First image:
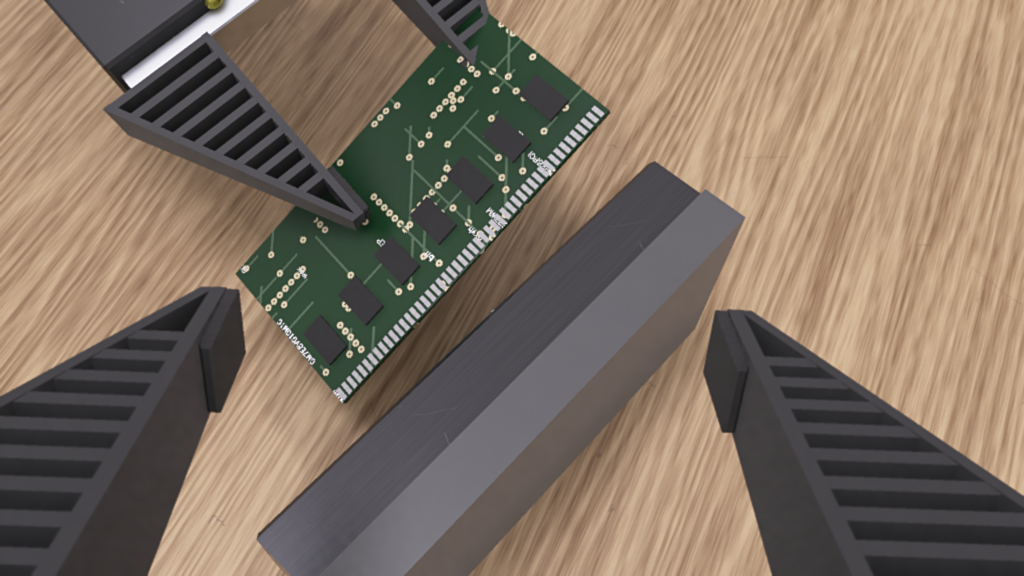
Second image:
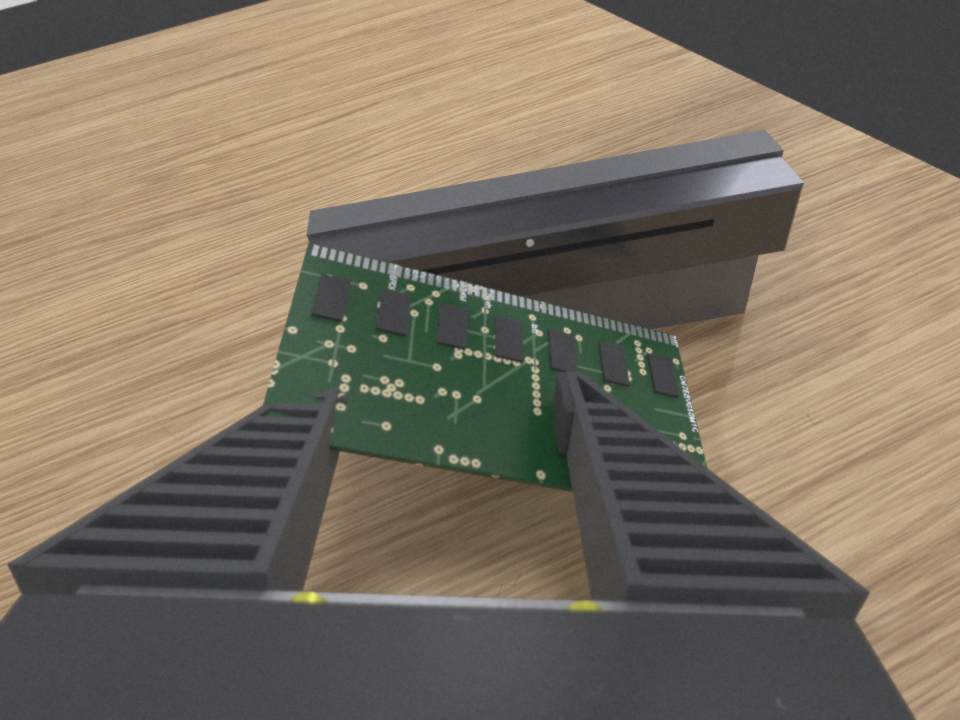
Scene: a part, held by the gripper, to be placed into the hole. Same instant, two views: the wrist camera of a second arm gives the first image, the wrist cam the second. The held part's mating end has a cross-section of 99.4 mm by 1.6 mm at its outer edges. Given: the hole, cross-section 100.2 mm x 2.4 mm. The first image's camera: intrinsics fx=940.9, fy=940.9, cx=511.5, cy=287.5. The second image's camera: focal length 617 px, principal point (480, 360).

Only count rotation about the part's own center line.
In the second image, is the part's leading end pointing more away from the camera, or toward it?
away

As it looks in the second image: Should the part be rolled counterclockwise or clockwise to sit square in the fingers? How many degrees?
counterclockwise, 16°

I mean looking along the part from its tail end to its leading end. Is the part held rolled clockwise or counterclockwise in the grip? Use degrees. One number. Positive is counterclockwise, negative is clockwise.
-16

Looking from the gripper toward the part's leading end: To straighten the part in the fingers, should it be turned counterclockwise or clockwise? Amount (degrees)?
counterclockwise, 16°

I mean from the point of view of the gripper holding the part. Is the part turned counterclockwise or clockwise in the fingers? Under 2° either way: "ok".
clockwise
